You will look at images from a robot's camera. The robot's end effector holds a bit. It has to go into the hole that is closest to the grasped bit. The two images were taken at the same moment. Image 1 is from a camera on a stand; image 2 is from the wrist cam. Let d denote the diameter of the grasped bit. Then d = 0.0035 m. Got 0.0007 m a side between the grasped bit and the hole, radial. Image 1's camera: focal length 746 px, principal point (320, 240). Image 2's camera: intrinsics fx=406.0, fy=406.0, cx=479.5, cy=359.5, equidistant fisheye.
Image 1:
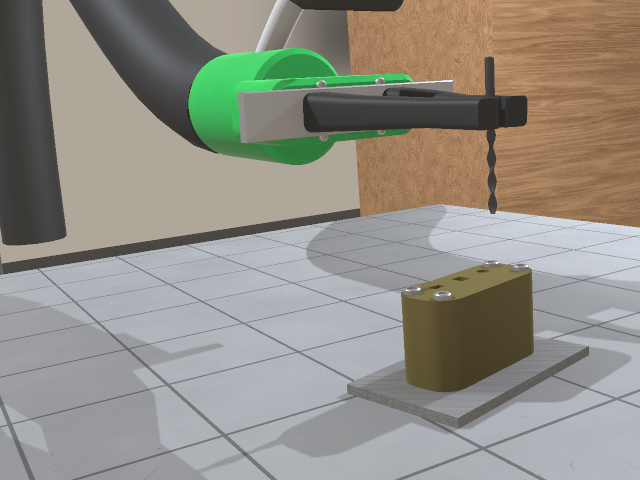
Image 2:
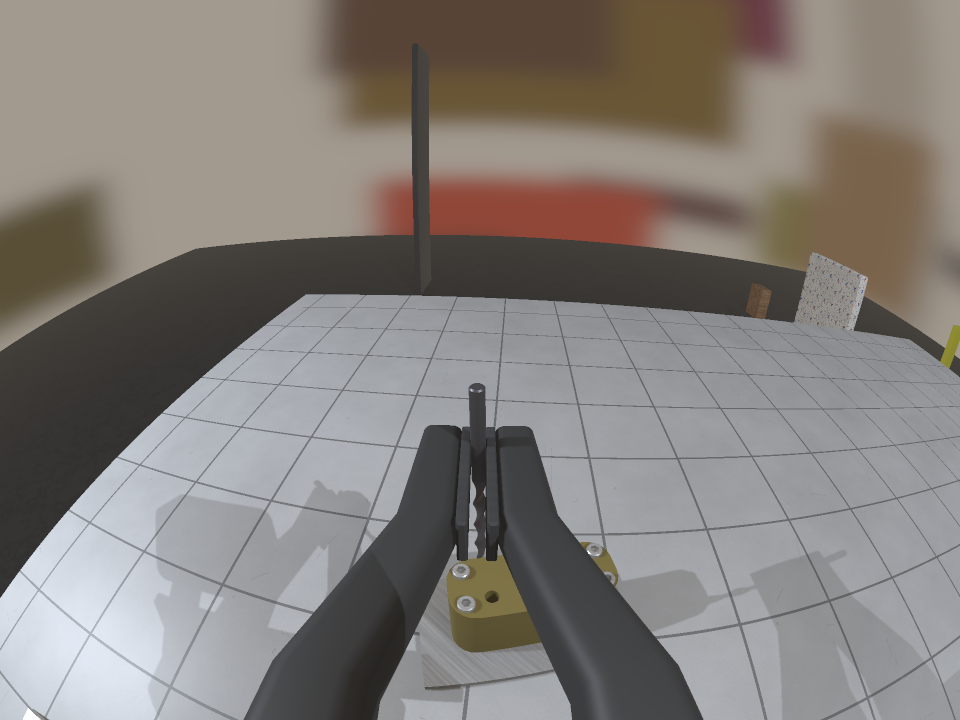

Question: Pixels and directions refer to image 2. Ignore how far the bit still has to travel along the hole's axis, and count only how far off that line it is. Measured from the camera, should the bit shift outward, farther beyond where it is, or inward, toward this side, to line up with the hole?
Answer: Inward

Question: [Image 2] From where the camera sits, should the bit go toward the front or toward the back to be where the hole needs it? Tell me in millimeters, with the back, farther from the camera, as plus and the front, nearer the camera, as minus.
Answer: -2.2 mm

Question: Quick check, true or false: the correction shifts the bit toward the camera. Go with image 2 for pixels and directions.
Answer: True

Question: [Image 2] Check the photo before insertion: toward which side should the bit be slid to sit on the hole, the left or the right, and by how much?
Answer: The right, 4.2 mm
